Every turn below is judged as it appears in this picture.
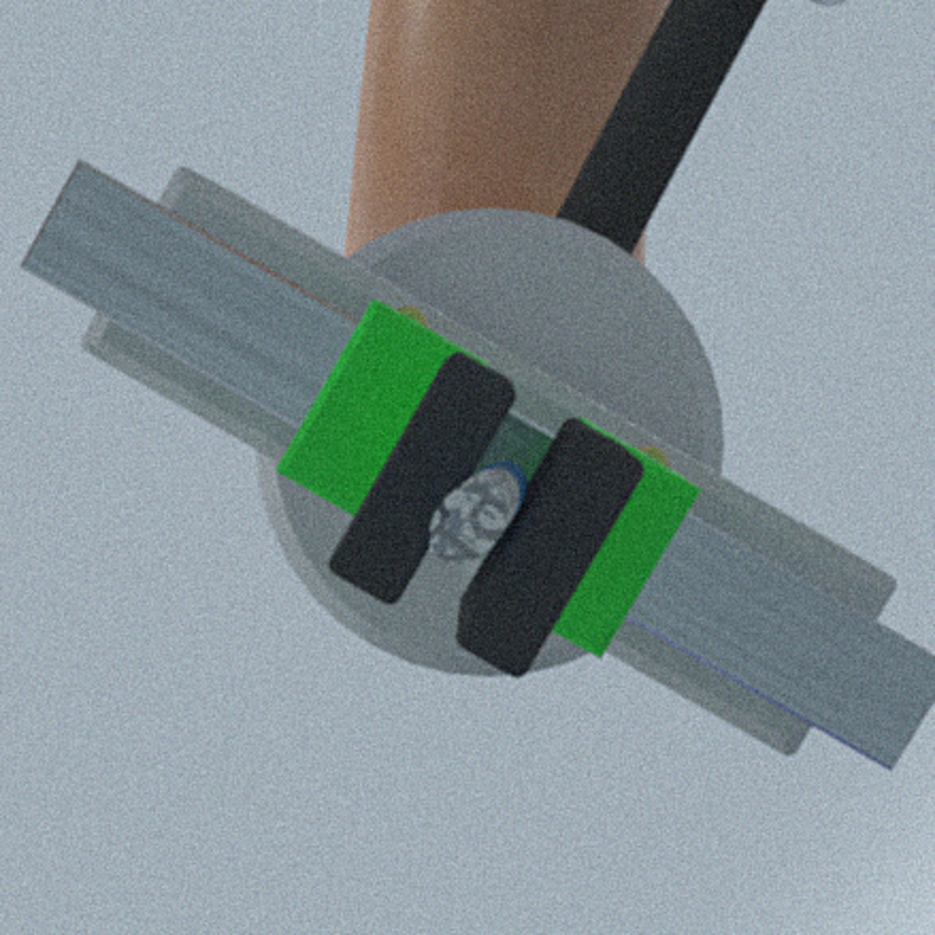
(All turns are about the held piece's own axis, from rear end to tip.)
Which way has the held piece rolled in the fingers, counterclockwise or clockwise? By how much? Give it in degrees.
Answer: clockwise, 7°

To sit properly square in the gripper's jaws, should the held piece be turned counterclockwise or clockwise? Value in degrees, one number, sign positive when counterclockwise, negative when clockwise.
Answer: +7
